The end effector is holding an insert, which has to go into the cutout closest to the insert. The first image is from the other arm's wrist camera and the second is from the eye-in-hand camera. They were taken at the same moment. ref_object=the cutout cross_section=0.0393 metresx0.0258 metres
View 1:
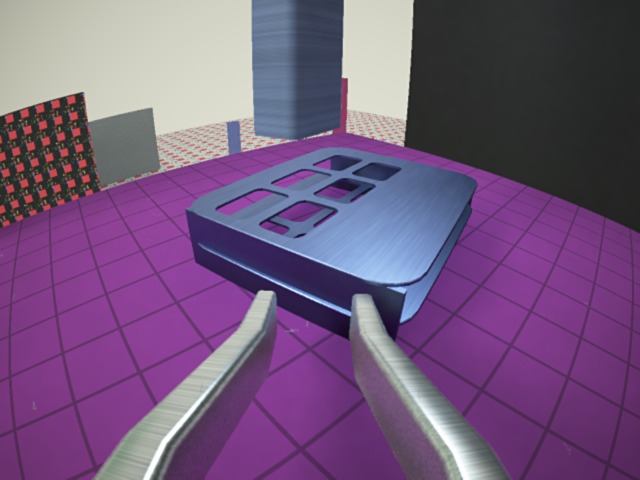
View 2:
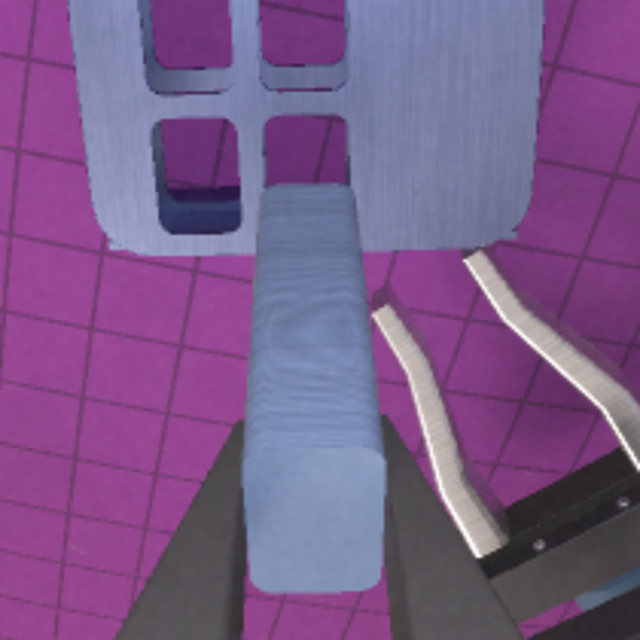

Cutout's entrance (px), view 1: (300, 217)
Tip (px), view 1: (299, 129)
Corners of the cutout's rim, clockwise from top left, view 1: (254, 225), (302, 198), (342, 209), (297, 240)
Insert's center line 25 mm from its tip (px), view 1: (299, 75)
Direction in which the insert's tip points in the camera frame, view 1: [-0.01, 0.87, 0.50]
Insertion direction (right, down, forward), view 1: [-0.01, 0.87, 0.50]
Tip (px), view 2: (308, 249)
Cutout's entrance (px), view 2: (306, 174)
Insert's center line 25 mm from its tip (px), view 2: (310, 302)
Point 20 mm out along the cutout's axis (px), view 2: (307, 206)
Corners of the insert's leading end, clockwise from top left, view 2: (257, 185), (356, 182), (356, 309), (264, 311)
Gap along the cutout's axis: 44 mm
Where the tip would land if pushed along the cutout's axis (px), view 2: (306, 174)
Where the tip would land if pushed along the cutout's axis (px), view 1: (300, 217)

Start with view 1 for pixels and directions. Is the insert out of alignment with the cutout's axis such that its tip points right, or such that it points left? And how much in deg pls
0°
